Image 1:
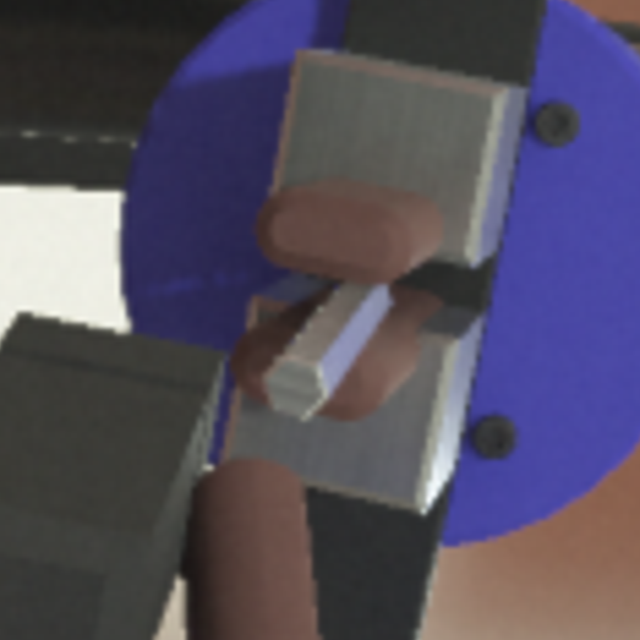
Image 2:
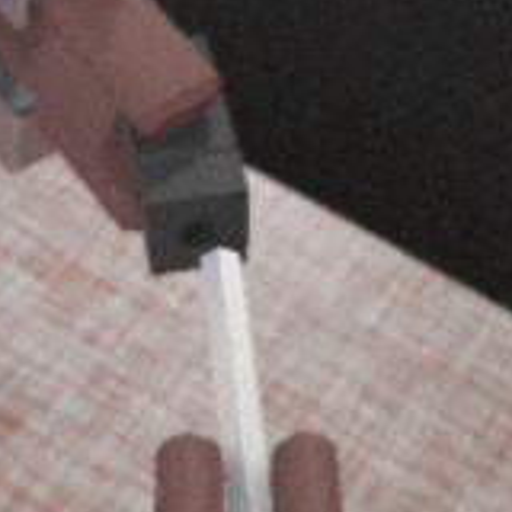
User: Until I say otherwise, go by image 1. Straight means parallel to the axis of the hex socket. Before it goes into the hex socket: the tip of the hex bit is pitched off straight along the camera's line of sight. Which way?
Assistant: Toward the lens
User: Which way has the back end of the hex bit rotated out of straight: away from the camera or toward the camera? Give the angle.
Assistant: Away from the camera, 4.8°
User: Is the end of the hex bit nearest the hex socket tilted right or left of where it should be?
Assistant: left
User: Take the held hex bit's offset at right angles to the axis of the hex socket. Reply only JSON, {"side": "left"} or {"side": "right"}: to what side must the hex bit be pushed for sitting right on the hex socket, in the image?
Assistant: {"side": "left"}
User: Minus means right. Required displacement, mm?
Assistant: 11 mm
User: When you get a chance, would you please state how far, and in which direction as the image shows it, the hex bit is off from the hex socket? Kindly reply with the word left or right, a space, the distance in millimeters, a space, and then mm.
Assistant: right 11 mm
